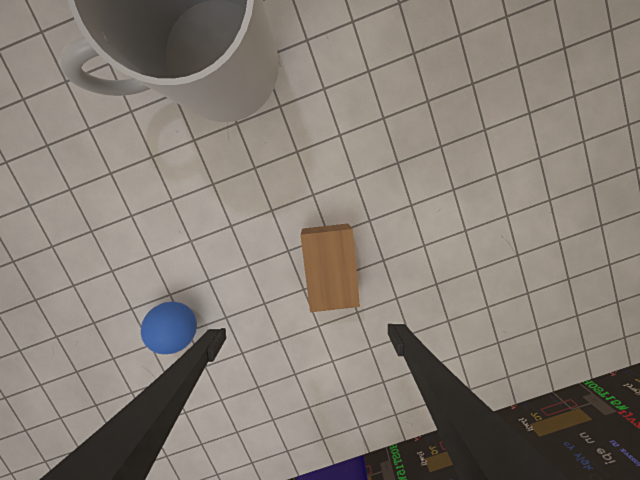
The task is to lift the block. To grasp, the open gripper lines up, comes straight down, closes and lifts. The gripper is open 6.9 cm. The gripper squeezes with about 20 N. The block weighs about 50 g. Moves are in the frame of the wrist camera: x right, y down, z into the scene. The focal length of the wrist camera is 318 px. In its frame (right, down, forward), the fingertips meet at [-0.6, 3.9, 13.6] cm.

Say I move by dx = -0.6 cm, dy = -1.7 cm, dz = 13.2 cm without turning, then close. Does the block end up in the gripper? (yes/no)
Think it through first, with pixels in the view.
Open fingertips: [264, 266] and [346, 264]
Their height above the table: 1.3 cm
Way in: a finger hits the block at [351, 268].
Answer: no
